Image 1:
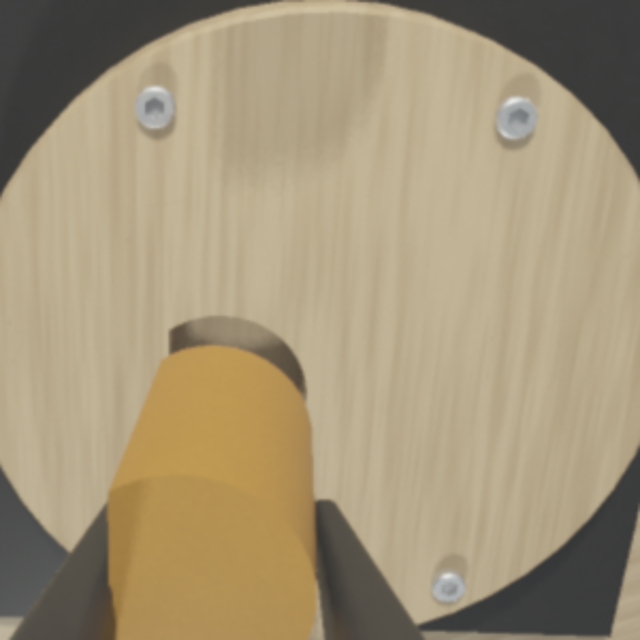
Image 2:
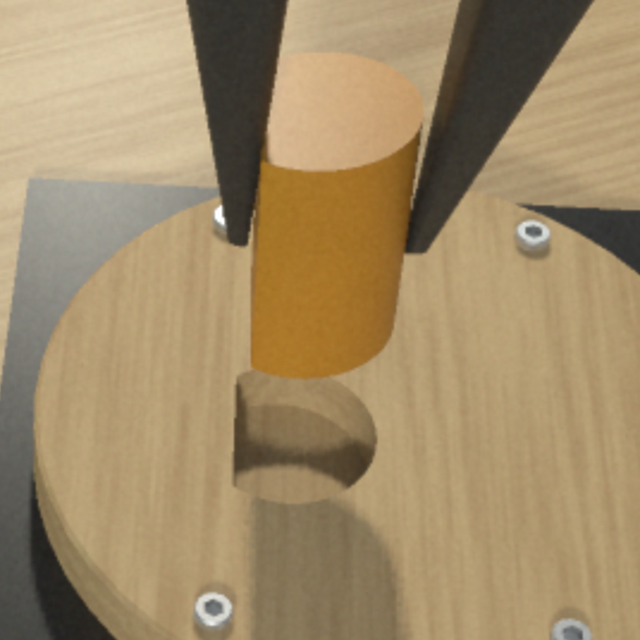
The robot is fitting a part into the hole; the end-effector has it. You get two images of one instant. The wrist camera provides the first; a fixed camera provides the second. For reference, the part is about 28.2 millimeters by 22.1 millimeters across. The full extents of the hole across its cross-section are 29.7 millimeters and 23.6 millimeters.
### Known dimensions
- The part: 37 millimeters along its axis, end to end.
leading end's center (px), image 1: (215, 436)
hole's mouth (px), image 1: (219, 395)
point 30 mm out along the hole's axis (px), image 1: (217, 501)
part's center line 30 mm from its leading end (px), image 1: (191, 555)
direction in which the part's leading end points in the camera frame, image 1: [0.09, -0.26, 0.96]
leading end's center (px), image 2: (302, 317)
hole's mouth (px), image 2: (287, 433)
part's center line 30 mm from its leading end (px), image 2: (316, 153)
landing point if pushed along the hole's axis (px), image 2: (284, 409)
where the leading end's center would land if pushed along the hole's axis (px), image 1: (217, 367)
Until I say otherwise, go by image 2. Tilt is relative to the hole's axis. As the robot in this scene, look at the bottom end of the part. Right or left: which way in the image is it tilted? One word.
right
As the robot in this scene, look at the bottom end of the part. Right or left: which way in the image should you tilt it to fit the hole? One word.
left
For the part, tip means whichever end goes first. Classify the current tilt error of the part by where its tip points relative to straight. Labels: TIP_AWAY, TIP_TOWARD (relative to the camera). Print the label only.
TIP_TOWARD
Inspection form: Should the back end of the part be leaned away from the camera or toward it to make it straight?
The back end should be leaned 5° toward the camera.
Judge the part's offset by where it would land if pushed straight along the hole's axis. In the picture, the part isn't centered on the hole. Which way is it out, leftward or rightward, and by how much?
Leftward, 1 mm
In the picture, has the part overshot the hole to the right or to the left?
It has overshot to the left.
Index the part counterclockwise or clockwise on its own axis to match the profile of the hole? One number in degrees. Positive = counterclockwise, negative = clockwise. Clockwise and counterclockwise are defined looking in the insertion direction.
-1
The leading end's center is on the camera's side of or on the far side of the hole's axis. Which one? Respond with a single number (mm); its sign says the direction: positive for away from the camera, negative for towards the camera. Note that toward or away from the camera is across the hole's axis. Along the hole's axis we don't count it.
5
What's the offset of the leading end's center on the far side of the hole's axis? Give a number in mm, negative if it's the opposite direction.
5
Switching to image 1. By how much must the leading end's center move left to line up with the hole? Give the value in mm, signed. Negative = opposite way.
0
